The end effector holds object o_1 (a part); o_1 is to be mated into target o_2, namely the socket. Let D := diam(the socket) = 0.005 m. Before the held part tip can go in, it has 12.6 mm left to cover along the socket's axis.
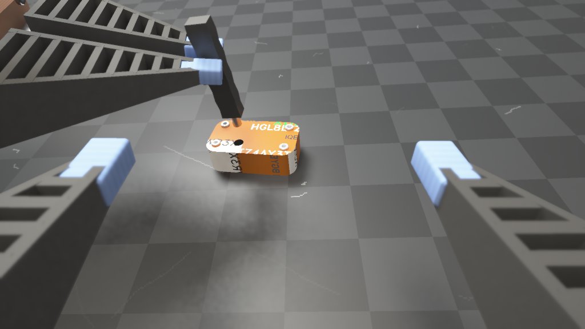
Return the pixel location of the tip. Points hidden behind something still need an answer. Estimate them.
(237, 124)

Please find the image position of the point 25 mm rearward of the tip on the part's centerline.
(221, 82)

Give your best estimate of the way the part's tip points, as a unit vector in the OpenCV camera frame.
[0.17, 0.64, 0.75]

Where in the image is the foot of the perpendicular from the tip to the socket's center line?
(234, 123)

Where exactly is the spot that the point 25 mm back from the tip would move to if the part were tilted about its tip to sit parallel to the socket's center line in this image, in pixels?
(227, 78)

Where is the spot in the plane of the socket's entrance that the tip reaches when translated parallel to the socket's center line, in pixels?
(241, 143)

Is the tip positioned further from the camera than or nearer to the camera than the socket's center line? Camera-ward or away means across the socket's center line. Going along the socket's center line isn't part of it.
nearer

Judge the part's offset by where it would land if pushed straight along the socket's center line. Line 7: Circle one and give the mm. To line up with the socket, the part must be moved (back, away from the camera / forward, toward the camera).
Back, away from the camera, 2 mm

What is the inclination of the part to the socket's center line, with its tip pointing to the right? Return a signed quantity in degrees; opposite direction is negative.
+7

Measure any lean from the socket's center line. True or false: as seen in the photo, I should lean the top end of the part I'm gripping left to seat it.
False

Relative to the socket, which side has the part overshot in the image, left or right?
Right

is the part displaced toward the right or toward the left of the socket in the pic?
toward the right

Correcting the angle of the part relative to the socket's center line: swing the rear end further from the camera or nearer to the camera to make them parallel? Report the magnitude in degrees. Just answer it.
4° further
